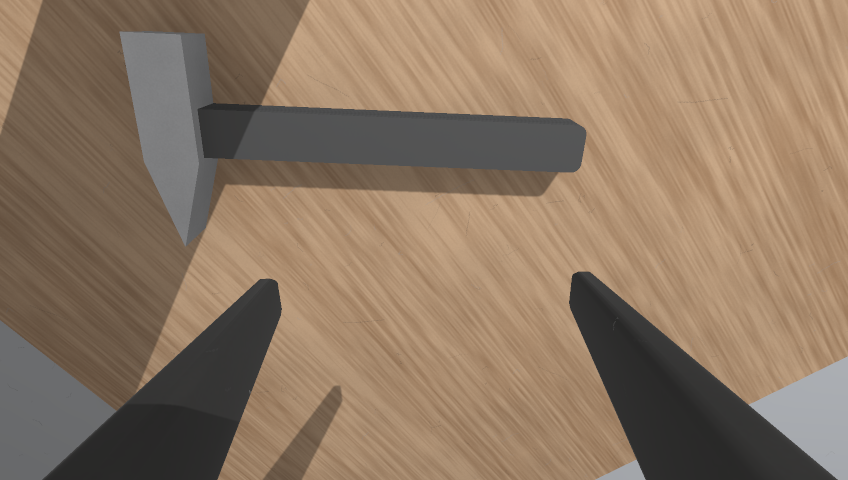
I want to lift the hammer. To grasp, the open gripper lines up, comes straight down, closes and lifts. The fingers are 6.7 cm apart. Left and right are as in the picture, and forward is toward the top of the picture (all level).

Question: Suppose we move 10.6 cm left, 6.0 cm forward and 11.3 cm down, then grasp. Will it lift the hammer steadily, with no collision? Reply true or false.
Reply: false

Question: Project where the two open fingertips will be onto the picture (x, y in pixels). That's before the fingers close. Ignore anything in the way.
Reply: [65, 18] and [236, 14]

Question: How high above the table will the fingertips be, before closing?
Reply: 1.2 cm

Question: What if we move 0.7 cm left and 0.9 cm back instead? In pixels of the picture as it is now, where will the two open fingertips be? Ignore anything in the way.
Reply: [252, 327] and [534, 321]

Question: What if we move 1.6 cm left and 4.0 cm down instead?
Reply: [262, 230] and [482, 225]
